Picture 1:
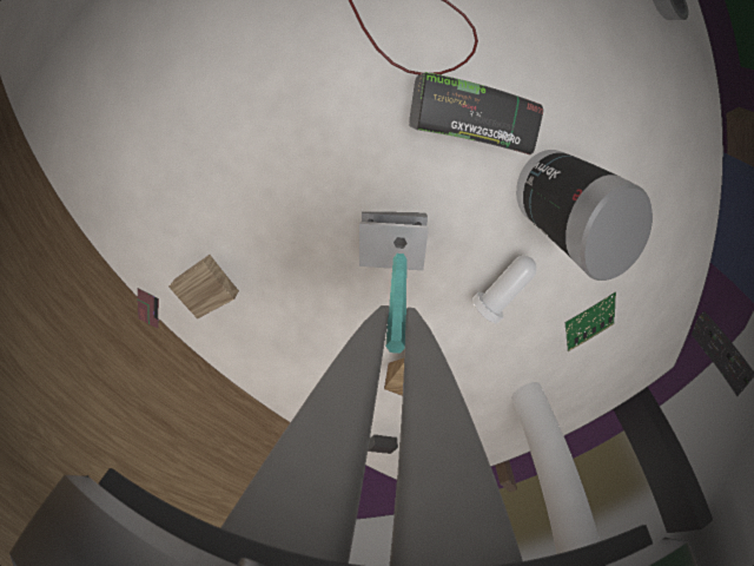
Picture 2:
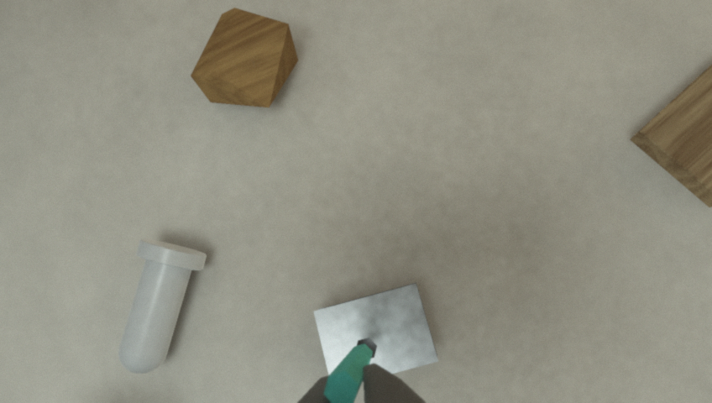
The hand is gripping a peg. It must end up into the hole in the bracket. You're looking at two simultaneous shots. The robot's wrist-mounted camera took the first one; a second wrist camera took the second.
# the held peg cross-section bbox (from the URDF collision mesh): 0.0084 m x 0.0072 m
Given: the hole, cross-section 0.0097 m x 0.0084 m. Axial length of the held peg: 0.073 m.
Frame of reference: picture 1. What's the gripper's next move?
It's lined up and straight, so slide it straight in.
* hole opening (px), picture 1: (400, 242)
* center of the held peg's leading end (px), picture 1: (400, 258)
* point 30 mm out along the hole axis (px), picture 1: (399, 265)
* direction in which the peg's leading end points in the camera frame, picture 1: [0.09, -0.56, 0.82]
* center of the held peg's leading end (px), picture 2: (362, 354)
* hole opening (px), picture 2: (366, 348)
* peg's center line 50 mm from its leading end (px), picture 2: (350, 374)
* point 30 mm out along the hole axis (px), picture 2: (360, 357)
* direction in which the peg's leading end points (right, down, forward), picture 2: [0.08, 0.20, 0.98]
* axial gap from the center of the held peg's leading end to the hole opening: 21.2 mm
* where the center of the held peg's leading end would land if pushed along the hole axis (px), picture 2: (365, 348)
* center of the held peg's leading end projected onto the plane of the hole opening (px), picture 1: (400, 243)
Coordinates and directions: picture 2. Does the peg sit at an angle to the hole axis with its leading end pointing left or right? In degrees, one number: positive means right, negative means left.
-0.2
